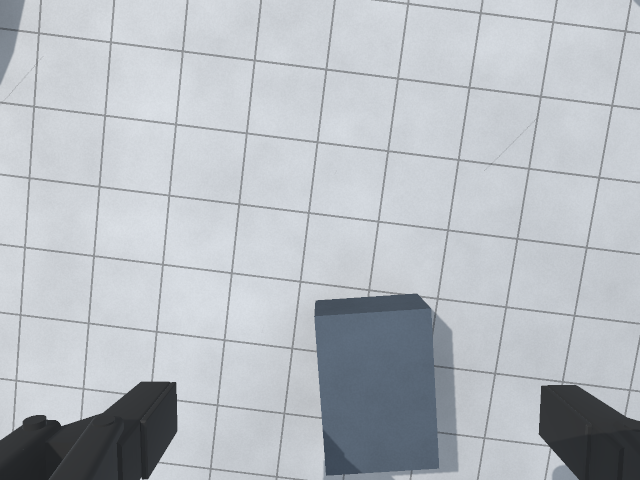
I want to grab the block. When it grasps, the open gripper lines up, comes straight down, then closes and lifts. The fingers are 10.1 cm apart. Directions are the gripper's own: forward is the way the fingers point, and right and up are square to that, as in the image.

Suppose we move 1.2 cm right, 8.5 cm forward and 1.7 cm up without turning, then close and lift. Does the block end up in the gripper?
No
